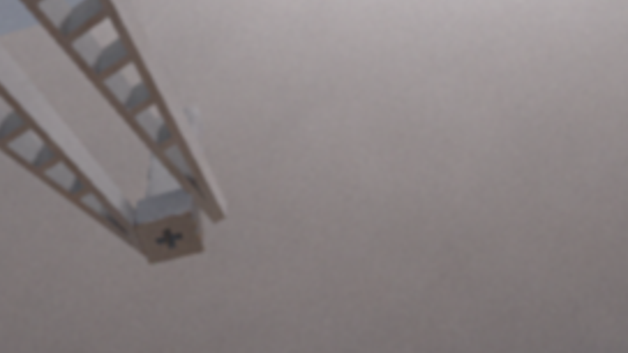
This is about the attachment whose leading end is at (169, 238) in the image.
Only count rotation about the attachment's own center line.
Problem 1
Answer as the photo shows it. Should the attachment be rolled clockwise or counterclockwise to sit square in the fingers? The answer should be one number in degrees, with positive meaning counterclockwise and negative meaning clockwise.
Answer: 16

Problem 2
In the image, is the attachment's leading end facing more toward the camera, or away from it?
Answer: Toward

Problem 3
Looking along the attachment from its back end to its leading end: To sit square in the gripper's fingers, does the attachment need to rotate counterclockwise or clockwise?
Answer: Clockwise

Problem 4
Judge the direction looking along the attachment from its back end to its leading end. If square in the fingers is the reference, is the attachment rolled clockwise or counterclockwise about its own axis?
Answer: Counterclockwise

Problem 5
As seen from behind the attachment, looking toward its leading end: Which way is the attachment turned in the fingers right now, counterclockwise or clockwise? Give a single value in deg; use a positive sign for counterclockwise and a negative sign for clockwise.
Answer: 16
